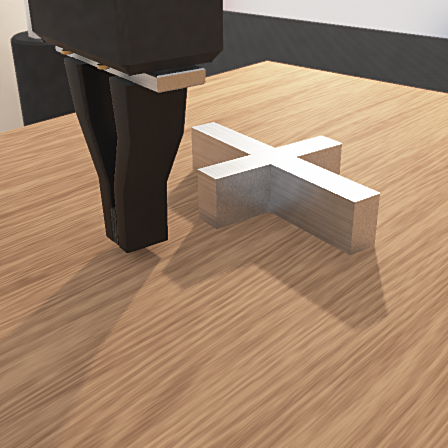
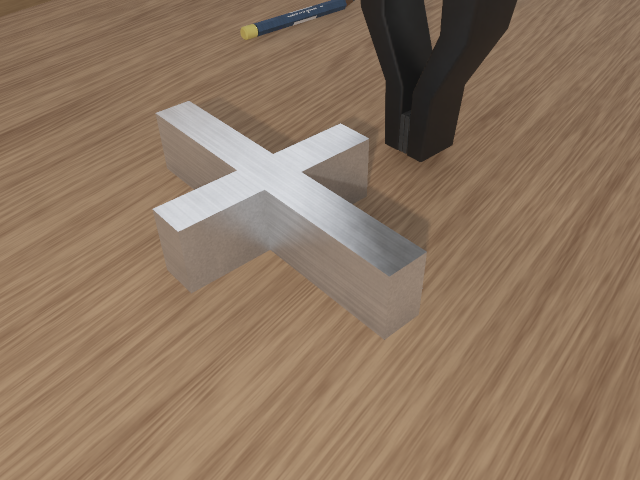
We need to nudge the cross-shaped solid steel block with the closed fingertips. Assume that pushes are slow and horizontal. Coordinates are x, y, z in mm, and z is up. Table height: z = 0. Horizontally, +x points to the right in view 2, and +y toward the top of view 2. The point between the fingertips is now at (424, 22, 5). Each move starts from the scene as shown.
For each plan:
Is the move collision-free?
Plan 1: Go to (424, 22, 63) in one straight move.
Yes
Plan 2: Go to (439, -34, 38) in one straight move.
Yes
